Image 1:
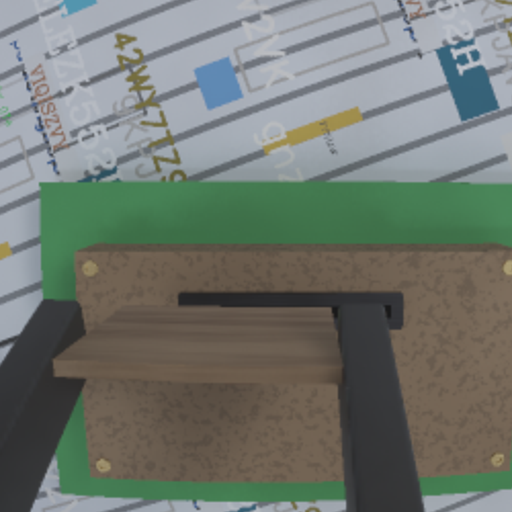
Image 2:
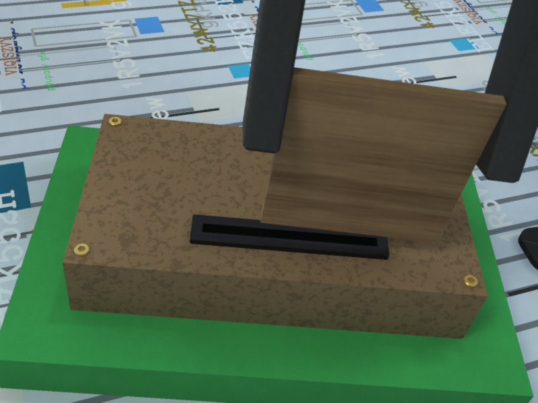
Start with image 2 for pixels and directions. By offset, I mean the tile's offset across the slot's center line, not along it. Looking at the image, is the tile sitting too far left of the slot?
No
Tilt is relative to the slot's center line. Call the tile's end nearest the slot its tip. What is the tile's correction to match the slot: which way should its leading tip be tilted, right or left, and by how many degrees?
Right, 2 degrees
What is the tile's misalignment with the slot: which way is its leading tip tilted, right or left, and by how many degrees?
Left, 2 degrees
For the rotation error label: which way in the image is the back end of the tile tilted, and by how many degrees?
Right, 2°
